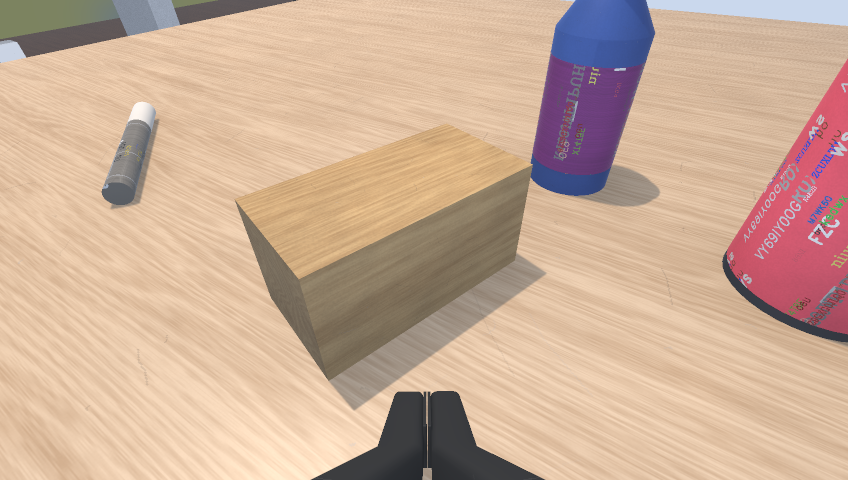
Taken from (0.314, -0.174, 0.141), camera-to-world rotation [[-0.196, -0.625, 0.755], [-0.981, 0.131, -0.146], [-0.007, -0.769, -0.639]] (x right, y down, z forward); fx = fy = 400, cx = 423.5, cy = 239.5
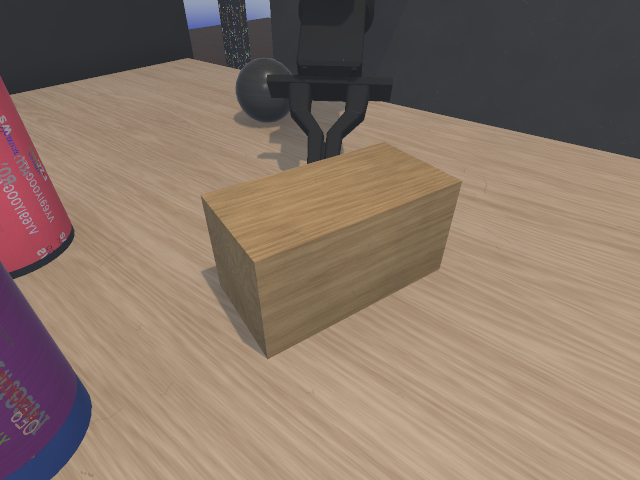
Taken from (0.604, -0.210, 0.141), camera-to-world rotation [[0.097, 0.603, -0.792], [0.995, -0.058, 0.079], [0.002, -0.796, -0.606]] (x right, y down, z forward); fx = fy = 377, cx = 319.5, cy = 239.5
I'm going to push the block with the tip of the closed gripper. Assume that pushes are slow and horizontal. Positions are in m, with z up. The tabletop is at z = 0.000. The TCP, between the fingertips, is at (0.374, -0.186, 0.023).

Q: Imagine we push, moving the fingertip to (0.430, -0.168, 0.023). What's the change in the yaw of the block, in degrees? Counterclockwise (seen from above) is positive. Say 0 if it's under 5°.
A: -17
